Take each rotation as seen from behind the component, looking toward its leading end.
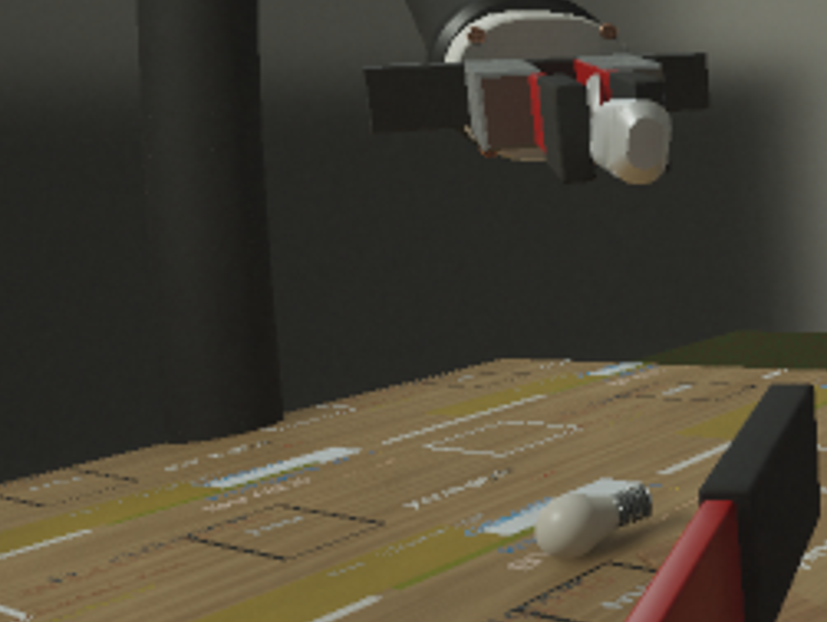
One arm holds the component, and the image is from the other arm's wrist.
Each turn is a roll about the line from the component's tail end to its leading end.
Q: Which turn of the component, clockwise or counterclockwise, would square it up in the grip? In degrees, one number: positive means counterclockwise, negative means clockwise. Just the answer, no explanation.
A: -12.9
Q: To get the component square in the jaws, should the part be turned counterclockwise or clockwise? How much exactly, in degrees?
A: Clockwise, 12.9 degrees
